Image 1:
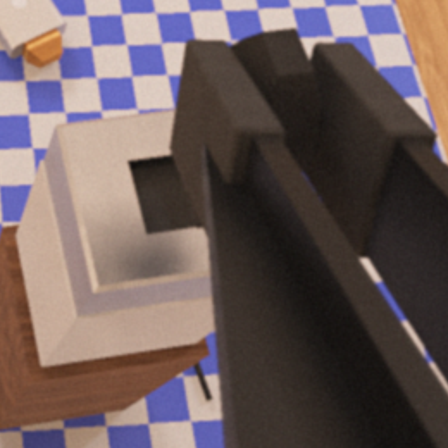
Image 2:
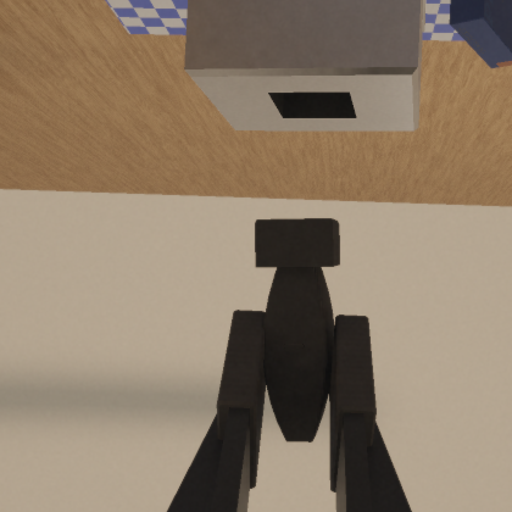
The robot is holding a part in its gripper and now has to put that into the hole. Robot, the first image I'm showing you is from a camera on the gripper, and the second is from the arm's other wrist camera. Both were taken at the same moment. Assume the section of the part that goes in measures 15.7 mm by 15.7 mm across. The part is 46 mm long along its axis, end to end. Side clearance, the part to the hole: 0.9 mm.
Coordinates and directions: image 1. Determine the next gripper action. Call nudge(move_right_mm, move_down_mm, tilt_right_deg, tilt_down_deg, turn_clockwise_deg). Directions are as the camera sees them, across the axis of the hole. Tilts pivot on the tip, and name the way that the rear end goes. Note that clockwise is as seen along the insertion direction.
nudge(-2.0, -8.8, 3, 8, -1)

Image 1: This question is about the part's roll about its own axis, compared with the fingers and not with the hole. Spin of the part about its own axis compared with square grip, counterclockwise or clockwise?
counterclockwise

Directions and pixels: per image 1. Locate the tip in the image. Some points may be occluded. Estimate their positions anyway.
(224, 188)

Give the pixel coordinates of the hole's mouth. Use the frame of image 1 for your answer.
(174, 191)

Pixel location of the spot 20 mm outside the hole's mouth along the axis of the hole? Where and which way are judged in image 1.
(198, 159)

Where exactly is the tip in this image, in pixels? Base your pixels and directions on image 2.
(298, 220)

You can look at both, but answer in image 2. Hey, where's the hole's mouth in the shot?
(314, 105)

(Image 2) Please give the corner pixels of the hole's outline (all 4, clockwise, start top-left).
(267, 92), (349, 91), (356, 117), (282, 118)

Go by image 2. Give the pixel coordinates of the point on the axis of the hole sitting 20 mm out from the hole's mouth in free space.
(310, 195)

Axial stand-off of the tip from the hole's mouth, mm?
27.1 mm

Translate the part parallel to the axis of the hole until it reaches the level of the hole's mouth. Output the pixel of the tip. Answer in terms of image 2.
(304, 91)

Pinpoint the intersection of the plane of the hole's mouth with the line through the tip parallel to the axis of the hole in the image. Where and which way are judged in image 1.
(188, 229)

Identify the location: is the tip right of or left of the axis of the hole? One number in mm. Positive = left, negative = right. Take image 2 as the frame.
2.1

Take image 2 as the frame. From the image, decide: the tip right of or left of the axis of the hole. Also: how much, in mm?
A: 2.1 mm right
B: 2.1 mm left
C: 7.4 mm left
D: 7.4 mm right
B

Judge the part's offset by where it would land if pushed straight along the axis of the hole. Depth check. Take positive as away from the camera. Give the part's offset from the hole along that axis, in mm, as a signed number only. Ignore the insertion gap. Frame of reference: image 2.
-8.8
